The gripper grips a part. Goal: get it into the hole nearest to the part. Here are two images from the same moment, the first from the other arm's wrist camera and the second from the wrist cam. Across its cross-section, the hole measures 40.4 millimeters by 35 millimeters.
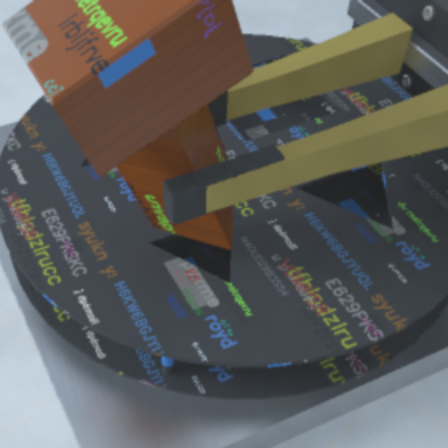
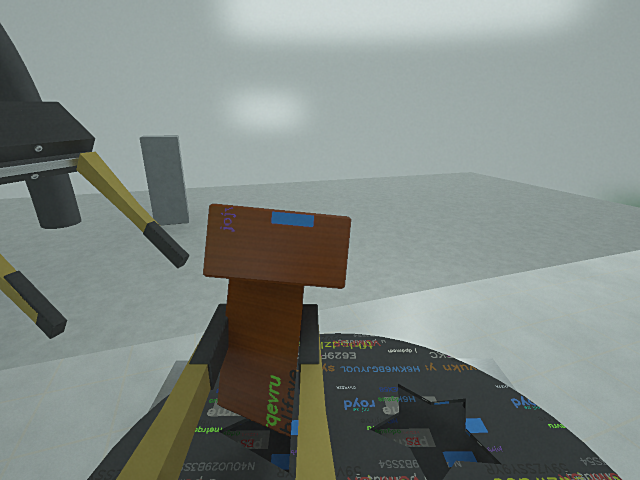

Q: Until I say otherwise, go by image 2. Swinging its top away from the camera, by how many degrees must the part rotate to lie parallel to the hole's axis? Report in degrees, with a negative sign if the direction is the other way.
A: -19

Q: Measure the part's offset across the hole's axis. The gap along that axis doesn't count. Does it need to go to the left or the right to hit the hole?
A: left

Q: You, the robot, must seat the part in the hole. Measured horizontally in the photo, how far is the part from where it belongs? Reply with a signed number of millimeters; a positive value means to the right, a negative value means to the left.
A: +0.7 mm

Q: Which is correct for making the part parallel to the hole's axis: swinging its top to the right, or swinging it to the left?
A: Left

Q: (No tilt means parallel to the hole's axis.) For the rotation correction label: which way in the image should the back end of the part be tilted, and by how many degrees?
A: Left, 9°

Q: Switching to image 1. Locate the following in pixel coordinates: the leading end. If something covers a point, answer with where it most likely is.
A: (206, 217)

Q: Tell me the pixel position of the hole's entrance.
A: (203, 245)

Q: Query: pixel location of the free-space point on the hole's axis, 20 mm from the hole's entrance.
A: (205, 208)

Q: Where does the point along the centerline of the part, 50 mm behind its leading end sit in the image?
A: (158, 119)

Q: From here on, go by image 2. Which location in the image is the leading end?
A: (267, 411)

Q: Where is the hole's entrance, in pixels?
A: (266, 430)

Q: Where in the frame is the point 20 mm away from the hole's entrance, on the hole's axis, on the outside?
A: (264, 398)

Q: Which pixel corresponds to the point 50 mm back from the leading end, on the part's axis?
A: (277, 302)

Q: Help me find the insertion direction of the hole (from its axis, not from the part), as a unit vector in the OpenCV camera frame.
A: [-0.01, 0.93, 0.35]

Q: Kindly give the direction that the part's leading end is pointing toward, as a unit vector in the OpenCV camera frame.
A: [-0.09, 1.00, 0.01]

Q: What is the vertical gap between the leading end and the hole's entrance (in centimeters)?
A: 1.39 cm

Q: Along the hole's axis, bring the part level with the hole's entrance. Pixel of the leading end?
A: (268, 432)

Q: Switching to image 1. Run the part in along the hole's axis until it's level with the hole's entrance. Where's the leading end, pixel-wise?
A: (205, 242)
